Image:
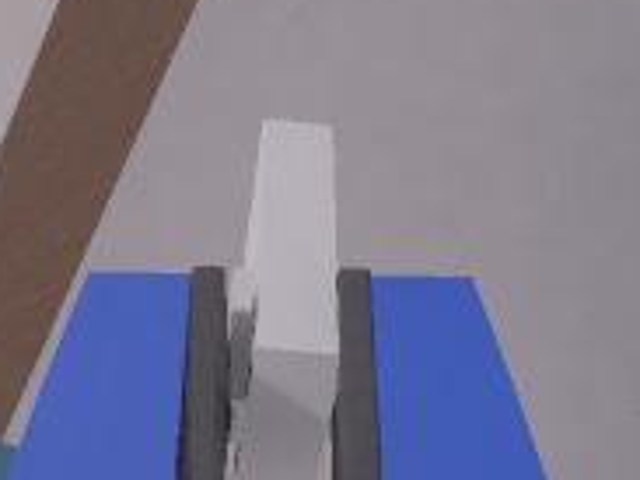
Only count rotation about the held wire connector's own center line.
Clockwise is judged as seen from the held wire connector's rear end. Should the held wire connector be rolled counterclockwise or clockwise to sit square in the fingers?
Counterclockwise
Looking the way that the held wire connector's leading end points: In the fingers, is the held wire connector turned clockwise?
Yes
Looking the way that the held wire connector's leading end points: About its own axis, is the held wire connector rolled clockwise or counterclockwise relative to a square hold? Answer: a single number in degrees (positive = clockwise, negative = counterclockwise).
7
